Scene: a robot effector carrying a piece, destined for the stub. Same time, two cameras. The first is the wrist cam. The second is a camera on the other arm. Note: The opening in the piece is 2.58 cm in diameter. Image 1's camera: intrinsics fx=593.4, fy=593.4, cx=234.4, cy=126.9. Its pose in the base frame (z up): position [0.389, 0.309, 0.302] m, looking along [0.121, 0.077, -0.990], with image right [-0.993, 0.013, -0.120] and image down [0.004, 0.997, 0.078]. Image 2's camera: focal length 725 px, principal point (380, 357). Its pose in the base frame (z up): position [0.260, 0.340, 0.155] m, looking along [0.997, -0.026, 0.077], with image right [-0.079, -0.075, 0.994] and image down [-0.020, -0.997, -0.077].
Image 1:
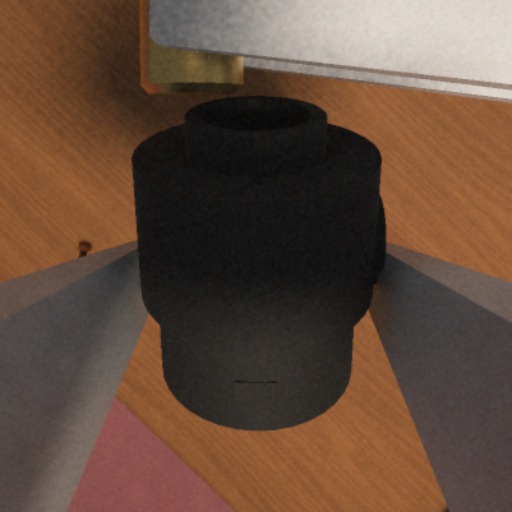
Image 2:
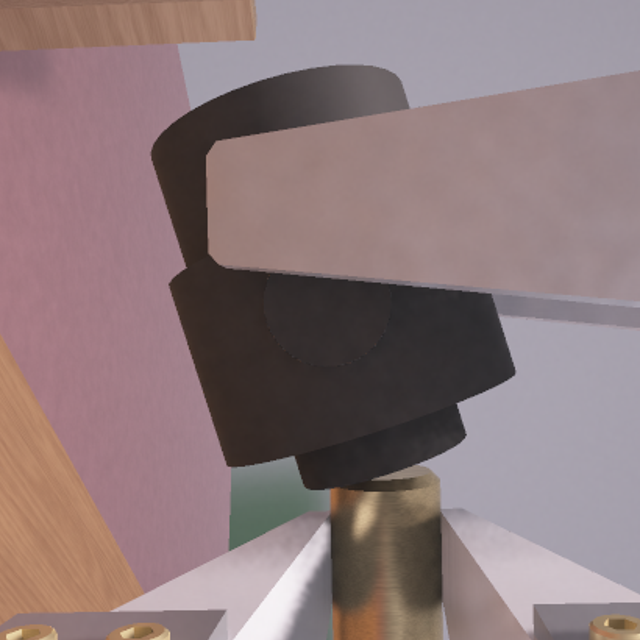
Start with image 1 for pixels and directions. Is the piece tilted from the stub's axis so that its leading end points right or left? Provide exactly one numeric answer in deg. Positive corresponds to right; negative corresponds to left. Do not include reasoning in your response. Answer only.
-0.7
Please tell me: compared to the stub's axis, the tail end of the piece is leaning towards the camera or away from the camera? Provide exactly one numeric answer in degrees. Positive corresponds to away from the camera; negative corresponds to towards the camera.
+16.5
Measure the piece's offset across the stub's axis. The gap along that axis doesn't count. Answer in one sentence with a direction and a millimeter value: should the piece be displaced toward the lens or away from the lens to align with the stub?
It should be displaced 1 mm away from the lens.
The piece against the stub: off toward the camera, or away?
toward the camera
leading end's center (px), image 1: (255, 113)
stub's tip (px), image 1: (192, 93)
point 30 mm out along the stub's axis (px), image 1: (193, 222)
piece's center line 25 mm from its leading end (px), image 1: (255, 211)
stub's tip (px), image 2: (384, 471)
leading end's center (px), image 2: (385, 460)
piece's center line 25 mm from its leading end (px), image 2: (346, 337)
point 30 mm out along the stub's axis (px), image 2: (381, 331)
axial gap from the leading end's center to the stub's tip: 5 mm
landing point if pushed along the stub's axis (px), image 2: (386, 484)
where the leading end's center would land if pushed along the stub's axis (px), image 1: (255, 93)
